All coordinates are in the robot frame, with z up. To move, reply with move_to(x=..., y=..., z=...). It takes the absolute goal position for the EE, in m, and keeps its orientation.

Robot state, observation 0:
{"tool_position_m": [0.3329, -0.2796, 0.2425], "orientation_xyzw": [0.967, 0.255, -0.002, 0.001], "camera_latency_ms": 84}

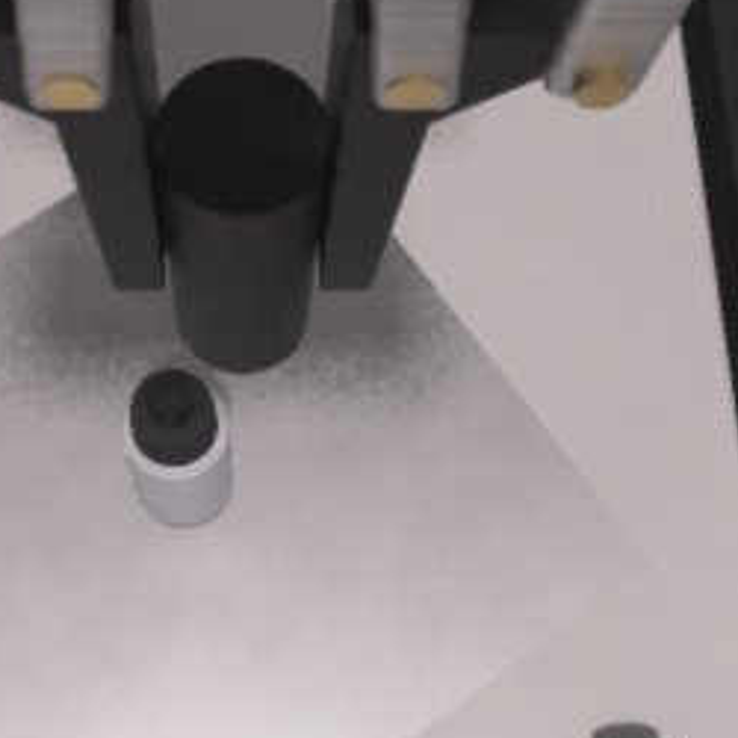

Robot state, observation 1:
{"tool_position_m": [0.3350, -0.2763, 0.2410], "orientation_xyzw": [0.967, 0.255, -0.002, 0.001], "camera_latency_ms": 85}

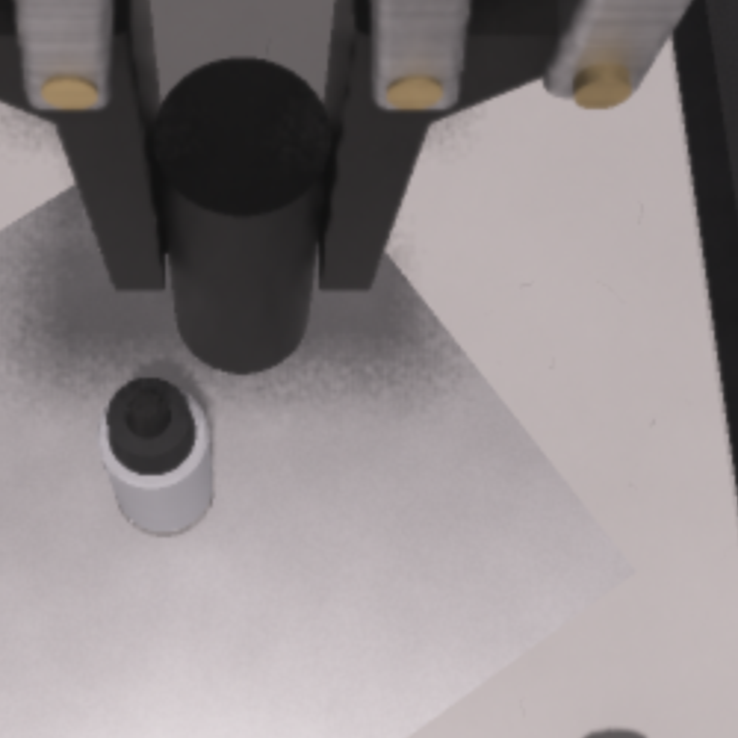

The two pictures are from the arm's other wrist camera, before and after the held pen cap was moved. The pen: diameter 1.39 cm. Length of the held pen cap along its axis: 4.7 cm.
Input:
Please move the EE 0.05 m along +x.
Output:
move_to(x=0.3850, y=-0.2763, z=0.2410)
